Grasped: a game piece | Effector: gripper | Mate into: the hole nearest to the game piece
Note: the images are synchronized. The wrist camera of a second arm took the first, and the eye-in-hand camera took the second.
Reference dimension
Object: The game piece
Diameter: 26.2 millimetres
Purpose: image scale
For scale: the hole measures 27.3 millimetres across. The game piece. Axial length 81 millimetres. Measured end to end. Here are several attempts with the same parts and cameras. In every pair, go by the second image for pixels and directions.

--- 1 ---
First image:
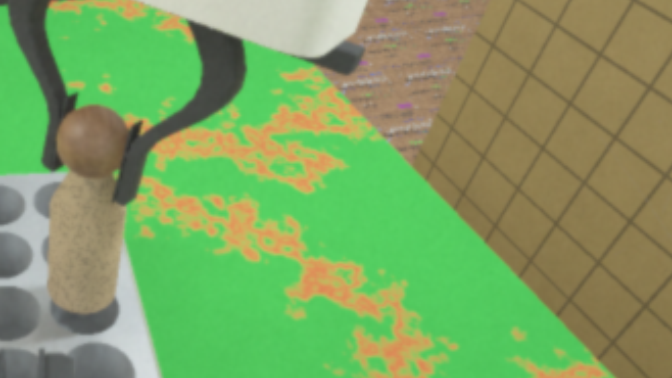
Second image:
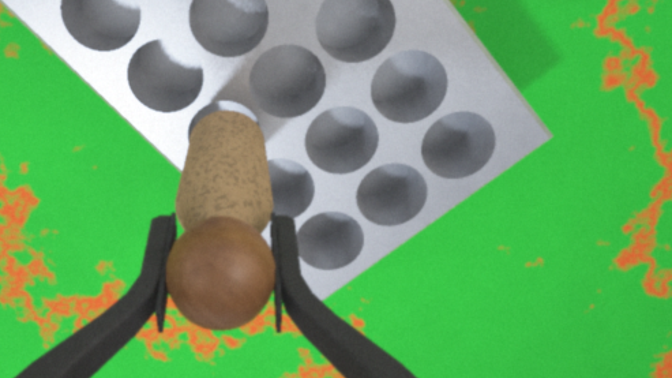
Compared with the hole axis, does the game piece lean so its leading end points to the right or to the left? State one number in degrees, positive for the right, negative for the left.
-1

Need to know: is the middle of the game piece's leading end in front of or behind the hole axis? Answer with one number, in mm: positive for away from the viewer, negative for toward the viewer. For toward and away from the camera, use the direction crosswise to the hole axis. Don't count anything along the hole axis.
-2
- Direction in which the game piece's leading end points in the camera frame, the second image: [-0.01, -0.32, 0.95]
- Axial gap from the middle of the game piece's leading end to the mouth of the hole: 12 mm

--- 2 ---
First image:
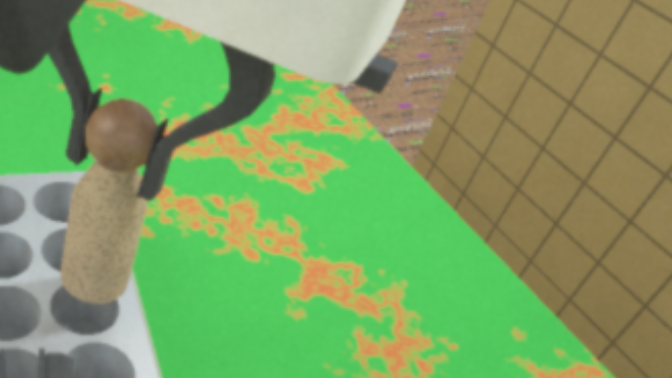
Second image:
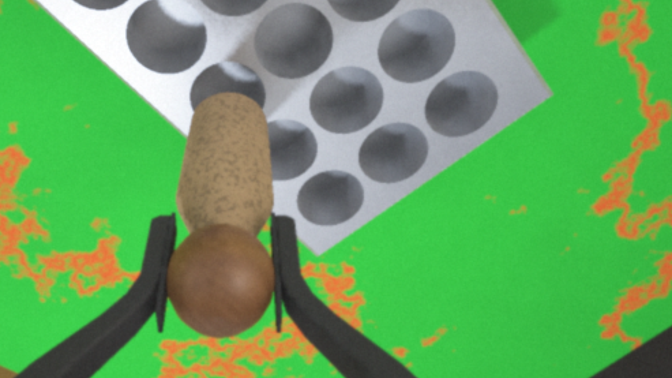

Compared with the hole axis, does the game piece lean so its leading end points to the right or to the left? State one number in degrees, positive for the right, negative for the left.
3

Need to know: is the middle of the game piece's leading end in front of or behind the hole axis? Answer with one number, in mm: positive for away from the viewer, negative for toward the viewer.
5
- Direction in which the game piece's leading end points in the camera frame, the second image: [0.00, -0.44, 0.90]
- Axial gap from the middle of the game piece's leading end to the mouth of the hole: 13 mm

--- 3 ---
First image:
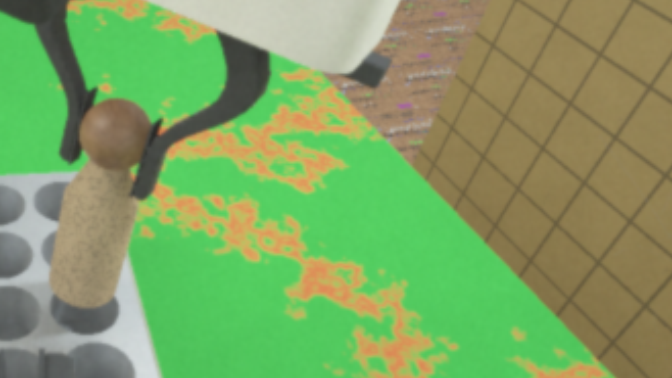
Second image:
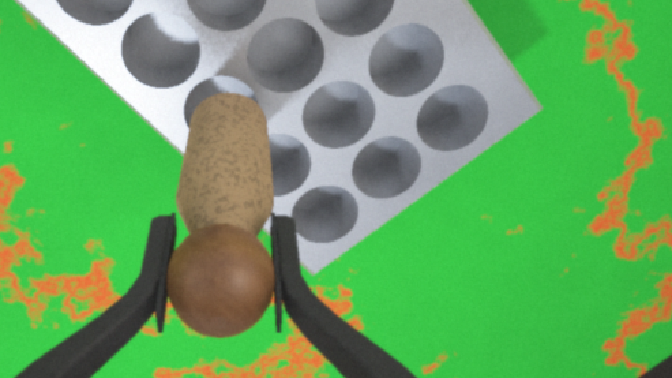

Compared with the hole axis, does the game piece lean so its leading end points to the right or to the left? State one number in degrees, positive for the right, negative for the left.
3

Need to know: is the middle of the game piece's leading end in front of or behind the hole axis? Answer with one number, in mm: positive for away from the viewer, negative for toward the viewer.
0
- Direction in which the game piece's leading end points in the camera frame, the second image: [0.00, -0.44, 0.90]
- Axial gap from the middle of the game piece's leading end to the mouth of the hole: 13 mm

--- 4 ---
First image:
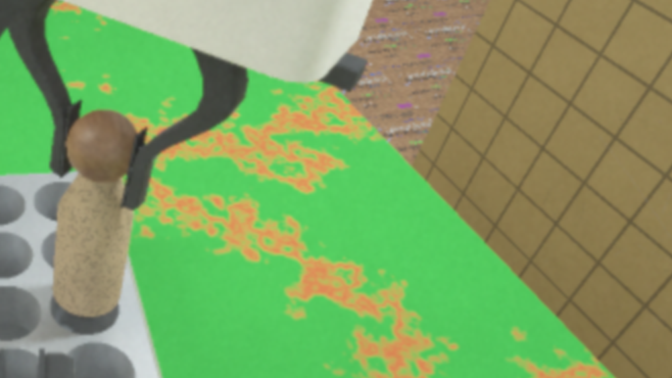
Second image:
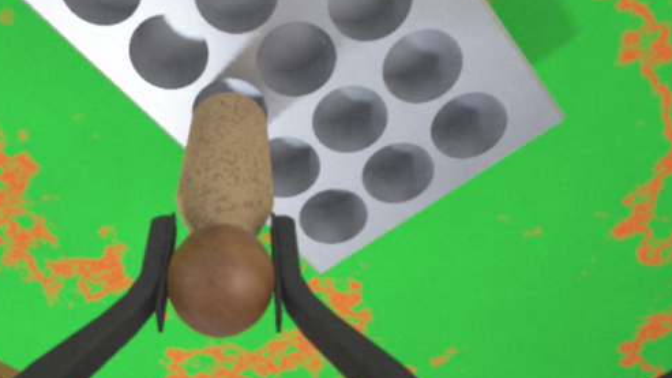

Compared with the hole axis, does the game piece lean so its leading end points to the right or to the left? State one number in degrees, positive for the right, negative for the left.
0

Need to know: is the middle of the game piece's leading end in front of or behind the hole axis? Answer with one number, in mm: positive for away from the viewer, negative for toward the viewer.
0
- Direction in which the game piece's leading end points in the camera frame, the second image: [0.00, -0.44, 0.90]
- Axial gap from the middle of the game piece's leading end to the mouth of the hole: 10 mm

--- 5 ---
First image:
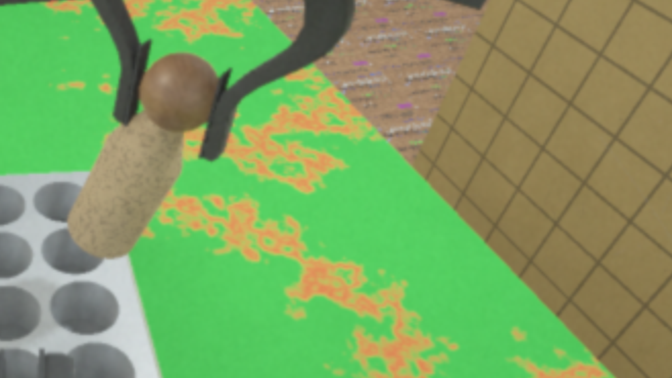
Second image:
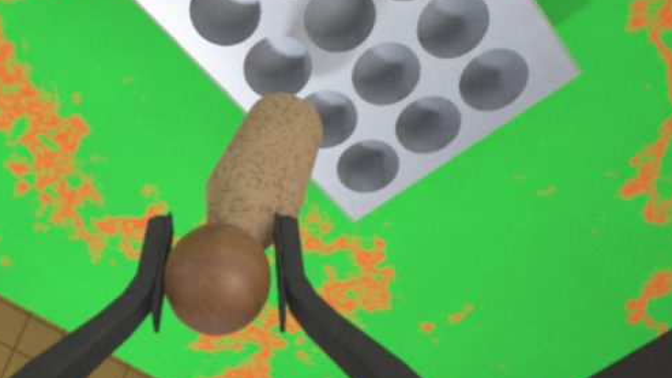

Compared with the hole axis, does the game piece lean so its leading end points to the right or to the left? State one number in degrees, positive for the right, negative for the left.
16

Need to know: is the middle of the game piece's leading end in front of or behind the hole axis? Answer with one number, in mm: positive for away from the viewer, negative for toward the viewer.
6
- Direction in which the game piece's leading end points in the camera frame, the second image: [0.28, -0.43, 0.86]
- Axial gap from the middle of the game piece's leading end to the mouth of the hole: 37 mm
